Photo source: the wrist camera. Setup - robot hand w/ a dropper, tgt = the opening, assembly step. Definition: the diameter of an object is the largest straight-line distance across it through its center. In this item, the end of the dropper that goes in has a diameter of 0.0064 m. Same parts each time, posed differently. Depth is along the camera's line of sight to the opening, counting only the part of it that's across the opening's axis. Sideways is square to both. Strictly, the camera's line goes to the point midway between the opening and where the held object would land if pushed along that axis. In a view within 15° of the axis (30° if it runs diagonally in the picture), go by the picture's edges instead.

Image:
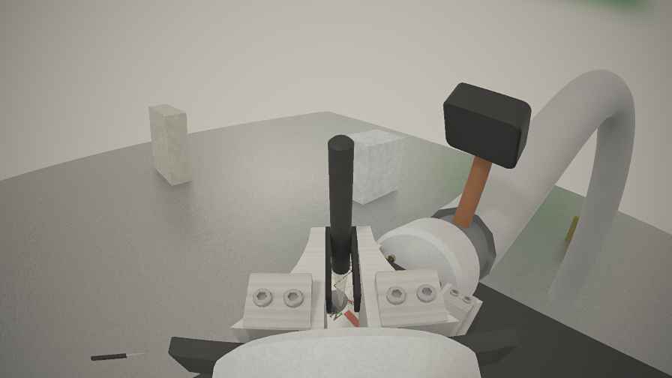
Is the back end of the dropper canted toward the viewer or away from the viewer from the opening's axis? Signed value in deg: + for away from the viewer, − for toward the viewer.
-9.8

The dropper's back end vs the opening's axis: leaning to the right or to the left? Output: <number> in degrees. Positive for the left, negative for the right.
-15.1

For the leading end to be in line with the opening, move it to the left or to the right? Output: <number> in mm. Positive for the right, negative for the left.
-2
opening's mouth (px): [334, 302]
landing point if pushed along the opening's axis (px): [342, 307]
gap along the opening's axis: 2 mm

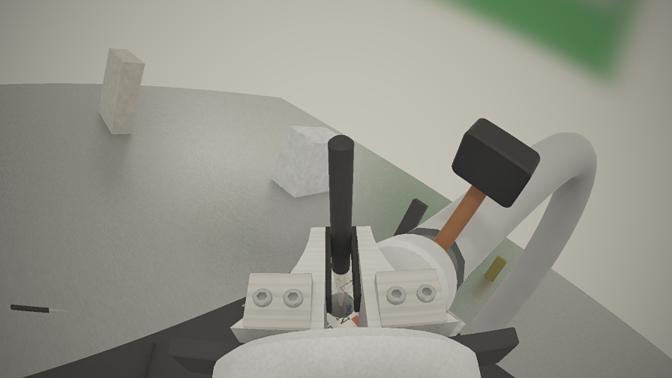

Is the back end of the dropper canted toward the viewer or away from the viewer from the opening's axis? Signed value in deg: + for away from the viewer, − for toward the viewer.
0.0

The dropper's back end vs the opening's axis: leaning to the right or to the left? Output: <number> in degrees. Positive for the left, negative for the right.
0.0

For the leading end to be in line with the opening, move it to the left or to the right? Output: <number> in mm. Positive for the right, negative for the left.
0
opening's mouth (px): [340, 305]
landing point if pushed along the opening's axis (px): [340, 305]
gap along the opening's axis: 0 mm

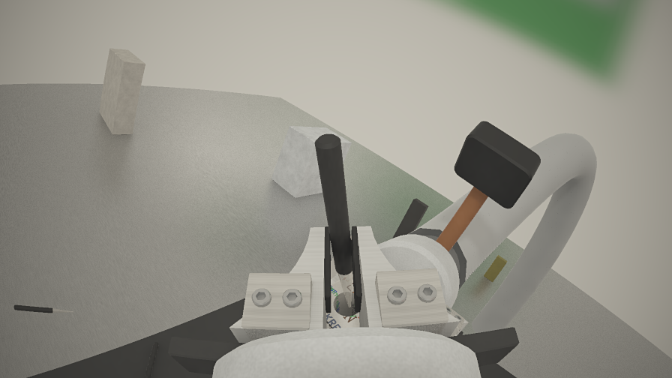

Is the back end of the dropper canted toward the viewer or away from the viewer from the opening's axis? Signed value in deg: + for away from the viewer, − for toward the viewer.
0.8

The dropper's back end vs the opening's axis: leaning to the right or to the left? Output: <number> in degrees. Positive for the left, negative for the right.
5.0

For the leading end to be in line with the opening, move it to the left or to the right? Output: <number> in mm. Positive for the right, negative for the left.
-1
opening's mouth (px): [347, 303]
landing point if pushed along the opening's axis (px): [349, 310]
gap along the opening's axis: 4 mm

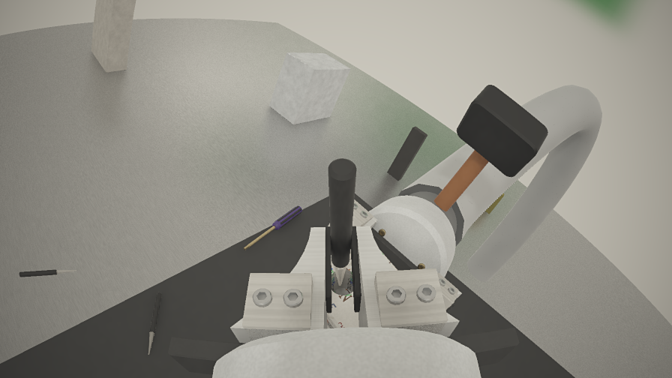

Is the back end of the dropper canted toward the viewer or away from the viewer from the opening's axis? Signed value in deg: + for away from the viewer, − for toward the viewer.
0.0

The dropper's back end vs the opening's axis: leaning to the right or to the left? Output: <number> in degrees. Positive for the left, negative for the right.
-0.1

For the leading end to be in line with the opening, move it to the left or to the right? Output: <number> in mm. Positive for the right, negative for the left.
1
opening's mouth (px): [343, 282]
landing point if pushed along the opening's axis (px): [339, 284]
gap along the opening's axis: 0 mm

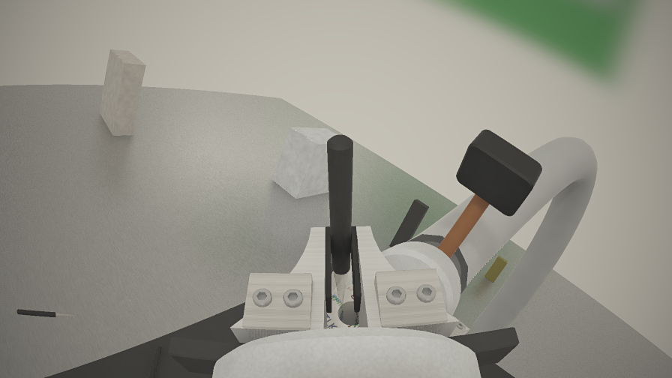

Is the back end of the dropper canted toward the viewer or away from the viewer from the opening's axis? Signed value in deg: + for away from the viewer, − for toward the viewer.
0.1

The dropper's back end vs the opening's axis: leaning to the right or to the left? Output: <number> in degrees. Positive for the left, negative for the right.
0.2

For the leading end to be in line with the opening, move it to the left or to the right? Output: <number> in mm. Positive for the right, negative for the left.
5
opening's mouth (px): [351, 313]
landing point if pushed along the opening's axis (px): [341, 313]
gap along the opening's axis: 9 mm

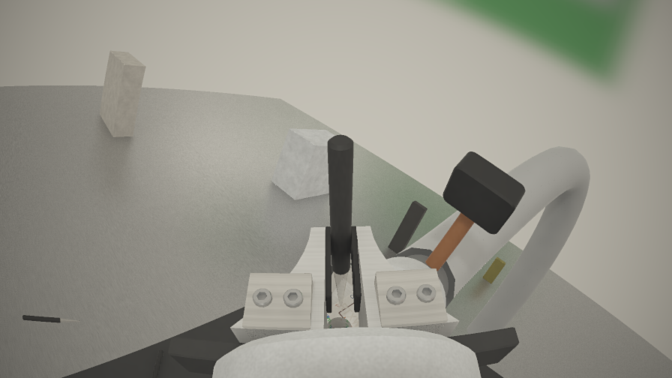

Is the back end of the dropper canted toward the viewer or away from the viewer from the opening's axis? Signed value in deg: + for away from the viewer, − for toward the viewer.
0.0

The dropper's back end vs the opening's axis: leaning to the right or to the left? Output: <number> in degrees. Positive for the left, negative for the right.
0.2

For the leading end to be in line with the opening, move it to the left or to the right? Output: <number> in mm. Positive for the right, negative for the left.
-1
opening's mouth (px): [339, 328]
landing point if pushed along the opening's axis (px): [340, 329]
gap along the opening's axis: 28 mm

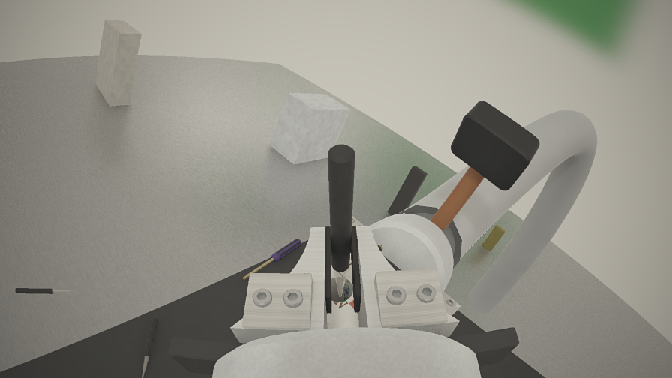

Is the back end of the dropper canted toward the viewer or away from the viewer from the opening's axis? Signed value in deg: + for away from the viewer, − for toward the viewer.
0.0

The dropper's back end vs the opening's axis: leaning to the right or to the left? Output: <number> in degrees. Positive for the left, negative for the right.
0.0

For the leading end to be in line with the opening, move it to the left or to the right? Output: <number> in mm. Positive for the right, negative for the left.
-1
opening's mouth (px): [339, 289]
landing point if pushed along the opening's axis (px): [340, 296]
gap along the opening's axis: 0 mm

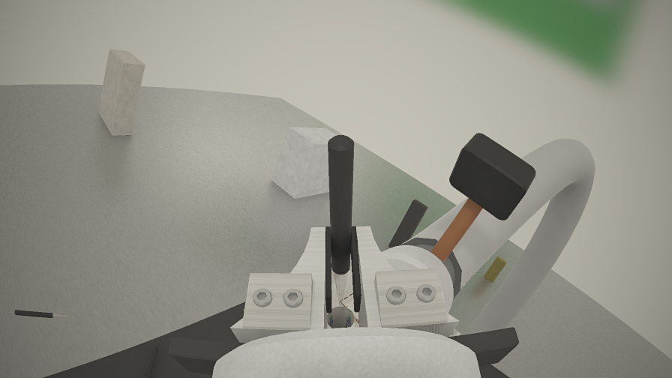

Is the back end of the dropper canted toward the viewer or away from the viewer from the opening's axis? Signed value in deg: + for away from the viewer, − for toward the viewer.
0.0

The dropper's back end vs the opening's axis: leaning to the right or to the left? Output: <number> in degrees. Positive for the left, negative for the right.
0.0

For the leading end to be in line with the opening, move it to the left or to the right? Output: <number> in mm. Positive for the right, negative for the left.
0
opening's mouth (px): [340, 318]
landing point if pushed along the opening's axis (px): [340, 314]
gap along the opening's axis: 11 mm
